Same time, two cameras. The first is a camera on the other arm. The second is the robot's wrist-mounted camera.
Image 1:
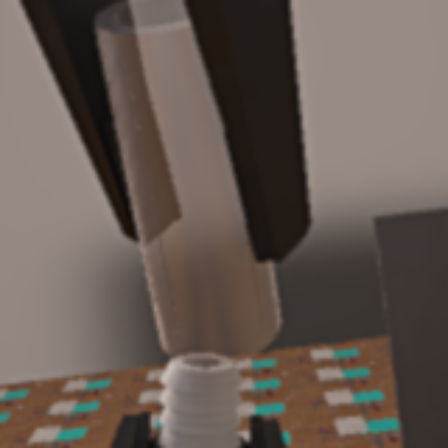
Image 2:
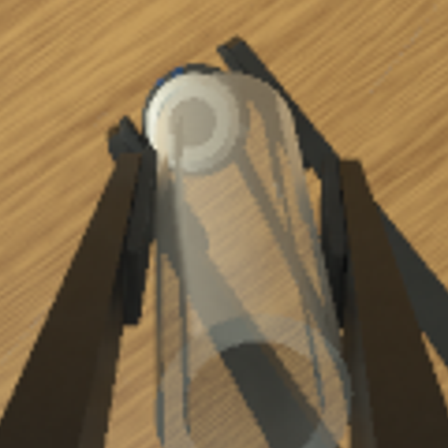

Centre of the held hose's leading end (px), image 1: [220, 328]
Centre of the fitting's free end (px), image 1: [202, 362]
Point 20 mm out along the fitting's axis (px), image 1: [208, 238]
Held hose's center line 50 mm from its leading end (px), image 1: [167, 34]
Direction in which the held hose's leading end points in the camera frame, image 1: [0.14, 0.93, 0.35]
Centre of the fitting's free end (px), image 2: [192, 122]
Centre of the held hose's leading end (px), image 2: [224, 137]
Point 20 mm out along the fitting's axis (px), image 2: [186, 126]
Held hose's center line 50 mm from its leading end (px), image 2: [251, 380]
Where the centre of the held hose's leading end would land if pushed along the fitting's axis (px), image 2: [224, 136]
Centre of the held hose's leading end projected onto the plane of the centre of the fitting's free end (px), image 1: [219, 369]

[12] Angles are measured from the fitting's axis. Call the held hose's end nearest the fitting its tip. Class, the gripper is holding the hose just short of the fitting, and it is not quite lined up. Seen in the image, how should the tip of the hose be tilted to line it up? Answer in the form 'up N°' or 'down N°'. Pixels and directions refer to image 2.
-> down 25°

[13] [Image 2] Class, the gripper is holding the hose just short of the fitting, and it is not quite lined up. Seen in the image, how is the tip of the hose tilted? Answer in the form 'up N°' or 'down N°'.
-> up 25°

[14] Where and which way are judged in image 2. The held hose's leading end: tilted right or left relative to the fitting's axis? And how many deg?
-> Left, 4°

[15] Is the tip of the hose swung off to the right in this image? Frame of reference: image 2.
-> No.

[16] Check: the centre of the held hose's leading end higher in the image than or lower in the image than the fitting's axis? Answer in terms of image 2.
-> Lower
